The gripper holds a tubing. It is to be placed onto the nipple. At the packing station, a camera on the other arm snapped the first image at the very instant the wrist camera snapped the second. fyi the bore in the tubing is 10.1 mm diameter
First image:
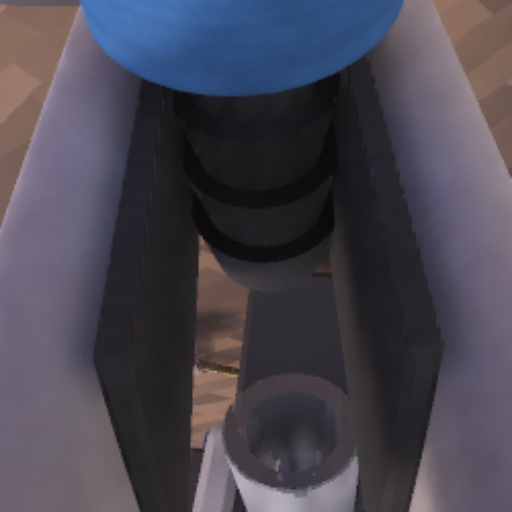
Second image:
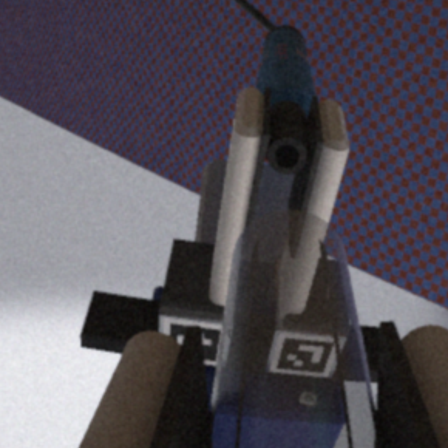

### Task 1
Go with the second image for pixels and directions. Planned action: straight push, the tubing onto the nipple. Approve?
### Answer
Yes. It's lined up and straight, so slide it straight on.
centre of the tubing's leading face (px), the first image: (291, 430)
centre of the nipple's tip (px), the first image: (270, 247)
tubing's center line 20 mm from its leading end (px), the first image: (297, 476)
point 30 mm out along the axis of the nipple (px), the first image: (287, 397)
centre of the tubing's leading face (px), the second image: (289, 260)
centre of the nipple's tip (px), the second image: (286, 156)
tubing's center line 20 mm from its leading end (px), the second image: (291, 353)
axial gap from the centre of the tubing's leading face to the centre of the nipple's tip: 40.3 mm
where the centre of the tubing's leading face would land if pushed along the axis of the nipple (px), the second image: (286, 156)
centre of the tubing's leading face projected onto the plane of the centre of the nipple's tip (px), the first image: (270, 248)
